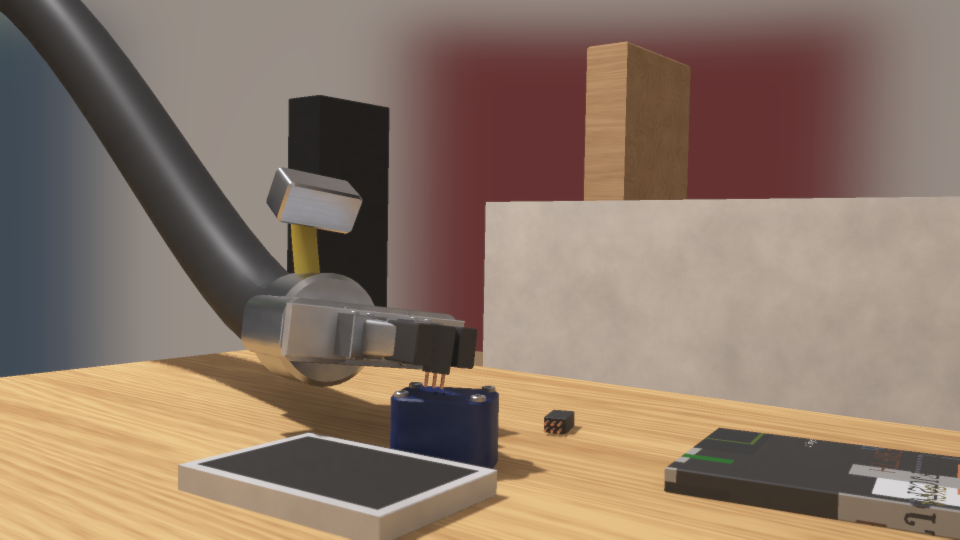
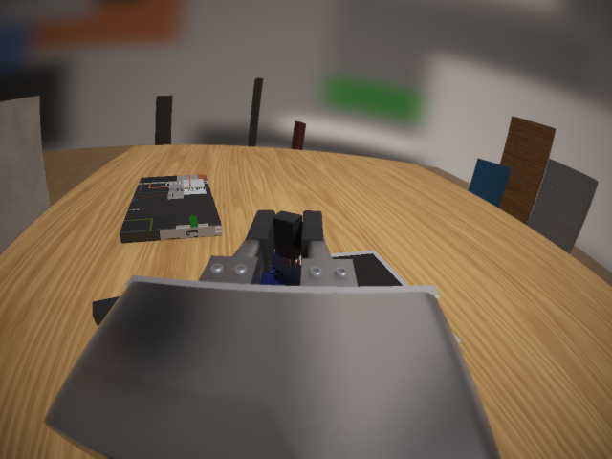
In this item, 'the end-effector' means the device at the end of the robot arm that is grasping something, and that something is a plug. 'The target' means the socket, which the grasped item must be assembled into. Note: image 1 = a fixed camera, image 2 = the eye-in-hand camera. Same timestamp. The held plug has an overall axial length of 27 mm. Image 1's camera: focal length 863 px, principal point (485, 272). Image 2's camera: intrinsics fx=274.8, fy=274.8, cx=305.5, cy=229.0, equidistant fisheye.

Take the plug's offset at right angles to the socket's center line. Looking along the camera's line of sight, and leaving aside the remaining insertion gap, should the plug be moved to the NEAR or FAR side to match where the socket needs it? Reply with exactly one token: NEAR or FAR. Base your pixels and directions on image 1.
FAR
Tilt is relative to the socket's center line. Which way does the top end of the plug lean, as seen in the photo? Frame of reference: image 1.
Right
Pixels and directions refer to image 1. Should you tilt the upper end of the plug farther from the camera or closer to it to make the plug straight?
closer
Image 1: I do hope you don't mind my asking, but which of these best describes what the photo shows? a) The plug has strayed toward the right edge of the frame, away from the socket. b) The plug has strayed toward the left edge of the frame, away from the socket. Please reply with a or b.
b
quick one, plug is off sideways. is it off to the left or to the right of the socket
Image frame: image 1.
to the left
